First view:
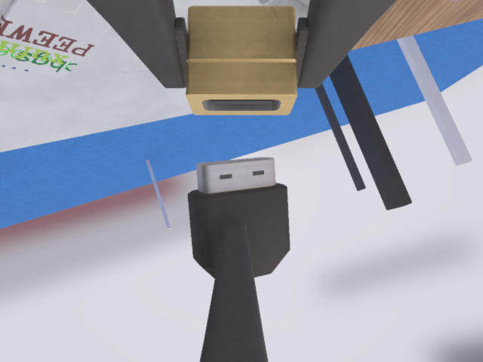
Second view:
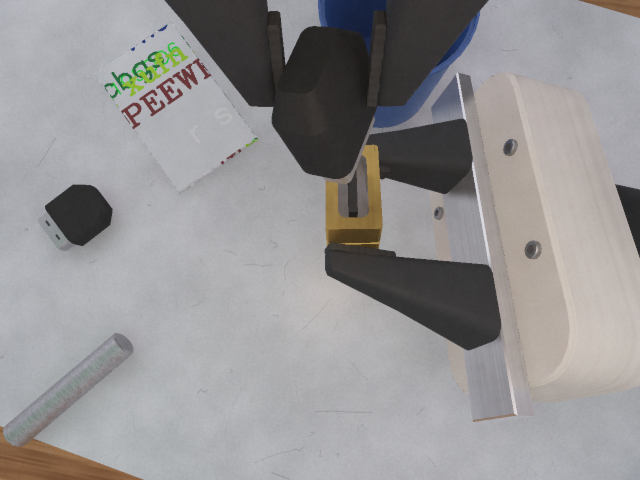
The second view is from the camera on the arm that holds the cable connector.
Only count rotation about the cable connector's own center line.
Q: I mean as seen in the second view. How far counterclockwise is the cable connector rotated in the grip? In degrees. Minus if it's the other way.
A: -22
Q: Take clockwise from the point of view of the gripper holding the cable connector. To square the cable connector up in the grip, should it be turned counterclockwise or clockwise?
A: counterclockwise
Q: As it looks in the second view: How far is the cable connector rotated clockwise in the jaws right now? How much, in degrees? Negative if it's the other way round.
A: 22
